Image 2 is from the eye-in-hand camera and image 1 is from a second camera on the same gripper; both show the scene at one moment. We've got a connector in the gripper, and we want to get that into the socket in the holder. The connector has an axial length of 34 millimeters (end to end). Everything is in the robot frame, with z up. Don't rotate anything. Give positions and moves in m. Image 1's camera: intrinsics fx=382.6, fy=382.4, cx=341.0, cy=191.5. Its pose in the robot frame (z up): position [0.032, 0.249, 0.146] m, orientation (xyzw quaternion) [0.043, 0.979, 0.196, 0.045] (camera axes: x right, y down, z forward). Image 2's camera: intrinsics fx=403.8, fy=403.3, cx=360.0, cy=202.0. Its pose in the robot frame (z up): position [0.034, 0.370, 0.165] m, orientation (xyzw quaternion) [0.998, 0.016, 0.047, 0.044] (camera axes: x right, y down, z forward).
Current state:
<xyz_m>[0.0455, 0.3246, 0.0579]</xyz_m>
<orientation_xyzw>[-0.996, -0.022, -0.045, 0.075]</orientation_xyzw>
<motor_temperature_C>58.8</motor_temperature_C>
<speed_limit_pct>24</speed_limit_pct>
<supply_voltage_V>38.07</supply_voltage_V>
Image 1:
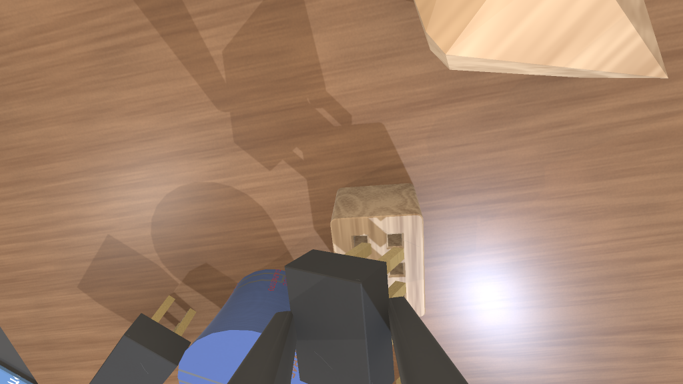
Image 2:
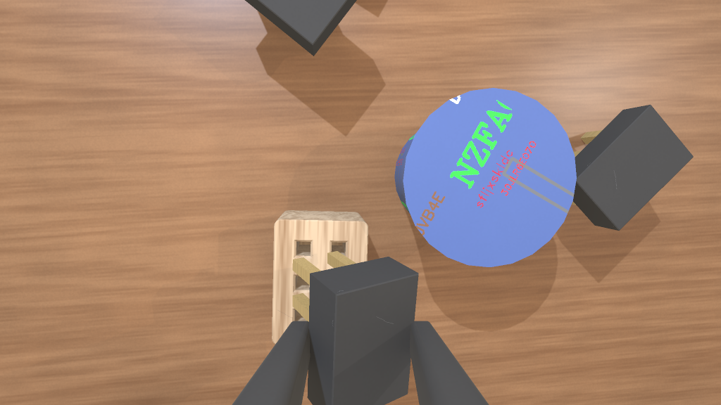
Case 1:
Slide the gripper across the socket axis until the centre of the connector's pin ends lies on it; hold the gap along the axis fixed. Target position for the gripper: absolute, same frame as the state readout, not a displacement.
[0.0471, 0.3257, 0.0579]

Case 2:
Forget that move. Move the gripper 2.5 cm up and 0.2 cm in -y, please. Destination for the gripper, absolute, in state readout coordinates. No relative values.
[0.0455, 0.3226, 0.0829]
